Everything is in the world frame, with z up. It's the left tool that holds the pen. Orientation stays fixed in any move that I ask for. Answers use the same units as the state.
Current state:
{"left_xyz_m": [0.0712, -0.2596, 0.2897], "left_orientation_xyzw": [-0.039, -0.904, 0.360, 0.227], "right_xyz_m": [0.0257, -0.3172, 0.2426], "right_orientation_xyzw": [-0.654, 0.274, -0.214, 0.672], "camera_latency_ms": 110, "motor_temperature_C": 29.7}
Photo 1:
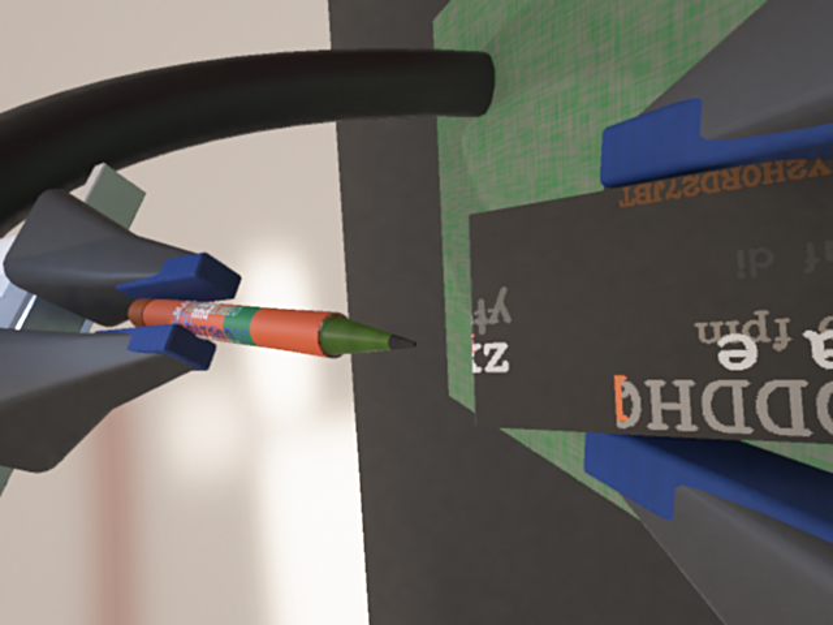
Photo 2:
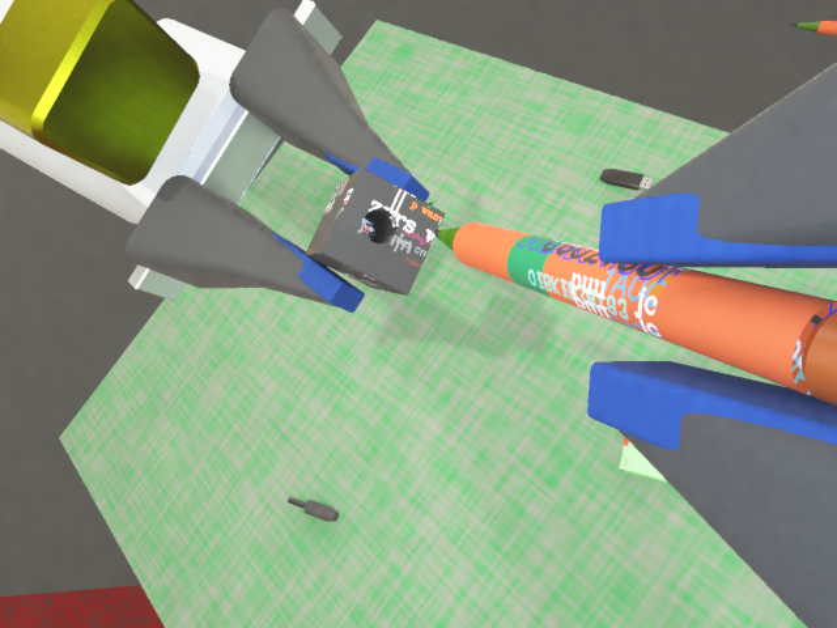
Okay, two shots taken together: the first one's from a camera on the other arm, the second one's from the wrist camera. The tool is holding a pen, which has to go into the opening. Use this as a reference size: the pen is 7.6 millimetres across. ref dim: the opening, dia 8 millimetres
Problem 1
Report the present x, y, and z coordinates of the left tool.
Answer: [0.0712, -0.2596, 0.2897]

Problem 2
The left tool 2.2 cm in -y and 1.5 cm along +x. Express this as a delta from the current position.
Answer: [0.0150, -0.0220, 0.0000]
